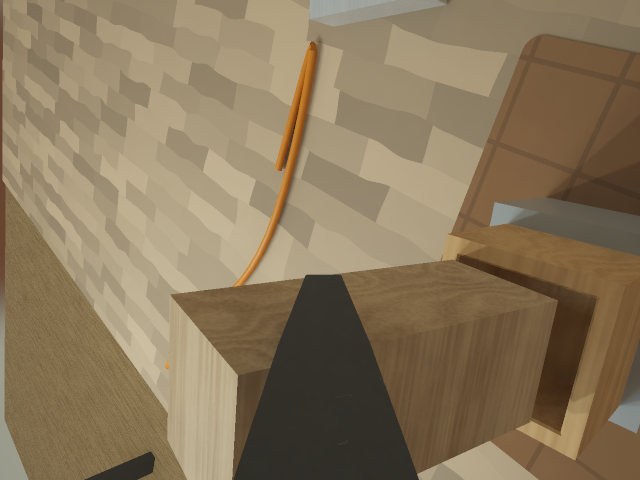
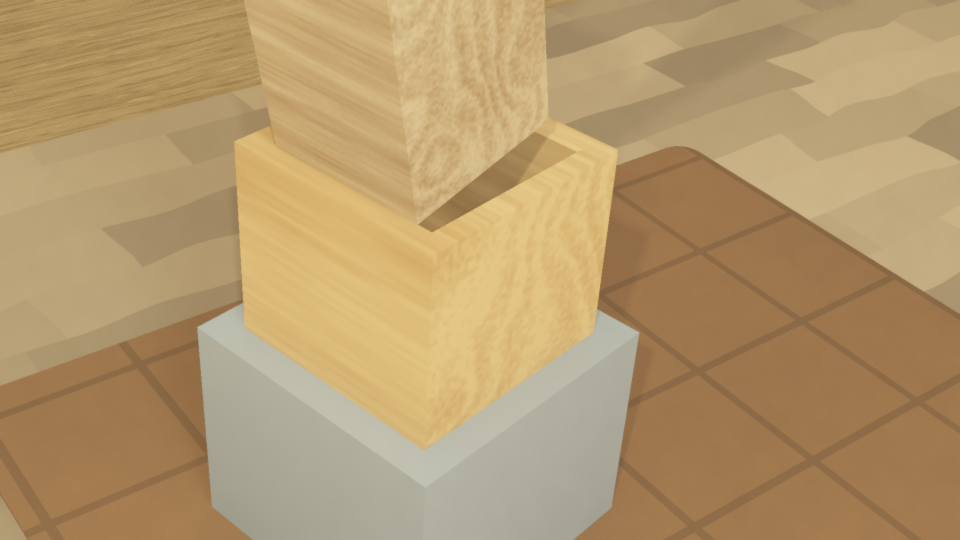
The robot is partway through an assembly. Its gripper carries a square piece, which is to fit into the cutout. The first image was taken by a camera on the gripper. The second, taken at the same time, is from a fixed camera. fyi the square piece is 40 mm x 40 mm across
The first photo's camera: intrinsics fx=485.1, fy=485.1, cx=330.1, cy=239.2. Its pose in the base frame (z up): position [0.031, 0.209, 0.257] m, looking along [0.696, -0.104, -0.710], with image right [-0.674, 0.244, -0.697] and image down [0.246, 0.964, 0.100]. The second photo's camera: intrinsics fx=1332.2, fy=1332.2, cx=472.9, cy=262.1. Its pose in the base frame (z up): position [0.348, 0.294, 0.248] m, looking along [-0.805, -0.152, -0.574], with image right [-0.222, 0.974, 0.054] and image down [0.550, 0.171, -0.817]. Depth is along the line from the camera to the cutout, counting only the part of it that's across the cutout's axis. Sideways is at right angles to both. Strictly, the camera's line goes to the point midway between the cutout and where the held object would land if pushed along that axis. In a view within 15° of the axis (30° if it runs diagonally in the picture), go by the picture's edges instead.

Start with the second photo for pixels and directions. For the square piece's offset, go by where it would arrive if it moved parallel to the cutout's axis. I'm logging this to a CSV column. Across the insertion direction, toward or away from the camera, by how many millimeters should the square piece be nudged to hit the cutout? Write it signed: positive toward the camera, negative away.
-2.7
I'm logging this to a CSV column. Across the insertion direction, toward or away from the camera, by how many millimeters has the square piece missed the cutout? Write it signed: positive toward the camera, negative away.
2.7
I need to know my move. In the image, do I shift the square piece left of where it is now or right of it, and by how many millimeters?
Right of it, 3.4 mm
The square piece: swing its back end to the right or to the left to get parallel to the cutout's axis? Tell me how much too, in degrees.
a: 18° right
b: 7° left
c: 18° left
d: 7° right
d
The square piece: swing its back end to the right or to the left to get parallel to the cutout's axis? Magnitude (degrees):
7° right
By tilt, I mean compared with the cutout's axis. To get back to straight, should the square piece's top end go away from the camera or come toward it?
Away
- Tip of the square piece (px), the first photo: (488,335)
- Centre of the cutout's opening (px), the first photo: (506,339)
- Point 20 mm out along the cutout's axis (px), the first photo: (477,355)
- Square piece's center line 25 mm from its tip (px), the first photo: (435,349)
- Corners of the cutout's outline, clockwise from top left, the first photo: (458,255), (596,298), (559,432), (436,370)
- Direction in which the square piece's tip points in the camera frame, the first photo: [0.83, -0.06, 0.56]
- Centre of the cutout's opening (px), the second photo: (428,145)
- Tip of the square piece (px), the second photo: (412,133)
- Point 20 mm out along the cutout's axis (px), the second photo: (431,59)
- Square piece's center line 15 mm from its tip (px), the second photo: (404,73)
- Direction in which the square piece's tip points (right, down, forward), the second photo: [0.07, 0.72, 0.70]
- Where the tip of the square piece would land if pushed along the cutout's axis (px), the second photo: (411,151)
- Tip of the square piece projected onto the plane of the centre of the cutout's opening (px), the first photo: (494,332)
